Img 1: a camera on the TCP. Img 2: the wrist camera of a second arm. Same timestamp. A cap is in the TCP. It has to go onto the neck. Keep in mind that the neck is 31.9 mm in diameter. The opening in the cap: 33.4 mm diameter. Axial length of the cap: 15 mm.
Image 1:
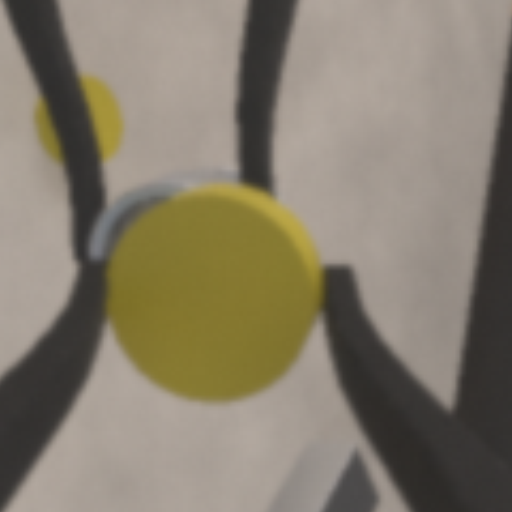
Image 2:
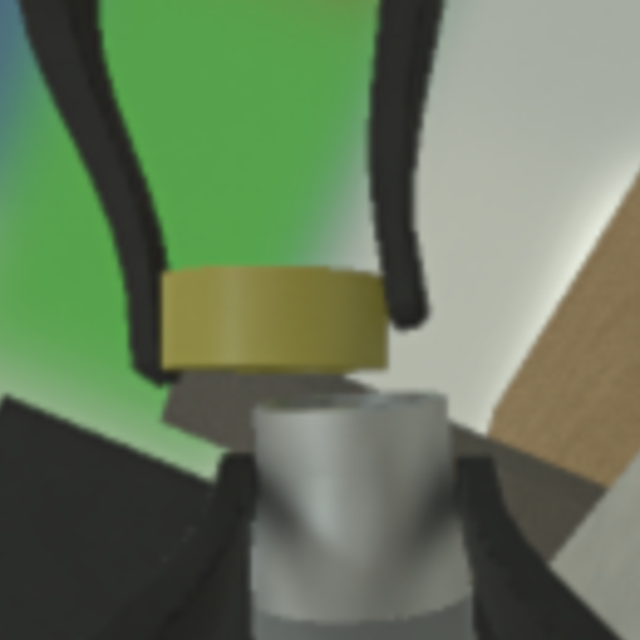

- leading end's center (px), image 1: [225, 281]
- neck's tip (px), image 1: [164, 260]
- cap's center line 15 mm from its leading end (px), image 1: [207, 299]
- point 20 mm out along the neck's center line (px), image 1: [139, 270]
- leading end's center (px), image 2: [276, 370]
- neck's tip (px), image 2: [350, 399]
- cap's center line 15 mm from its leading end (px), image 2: [276, 281]
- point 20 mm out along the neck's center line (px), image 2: [343, 277]
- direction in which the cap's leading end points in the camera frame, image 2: [-0.01, 1.00, -0.01]
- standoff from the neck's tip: 5.2 mm
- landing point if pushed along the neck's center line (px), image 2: [278, 400]
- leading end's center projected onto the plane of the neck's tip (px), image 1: [229, 278]
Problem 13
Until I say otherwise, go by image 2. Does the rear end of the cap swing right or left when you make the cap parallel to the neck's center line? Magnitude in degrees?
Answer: left, 4°
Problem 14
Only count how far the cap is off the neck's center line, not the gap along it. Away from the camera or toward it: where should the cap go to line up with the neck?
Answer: Toward it
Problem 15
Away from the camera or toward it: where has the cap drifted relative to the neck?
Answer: Away from it
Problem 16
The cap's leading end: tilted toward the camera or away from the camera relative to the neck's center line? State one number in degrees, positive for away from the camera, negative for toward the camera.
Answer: -5
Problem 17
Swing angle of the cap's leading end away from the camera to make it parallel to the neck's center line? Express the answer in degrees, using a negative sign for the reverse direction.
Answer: 5
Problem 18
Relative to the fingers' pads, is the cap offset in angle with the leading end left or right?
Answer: left
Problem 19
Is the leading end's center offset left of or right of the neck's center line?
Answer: left
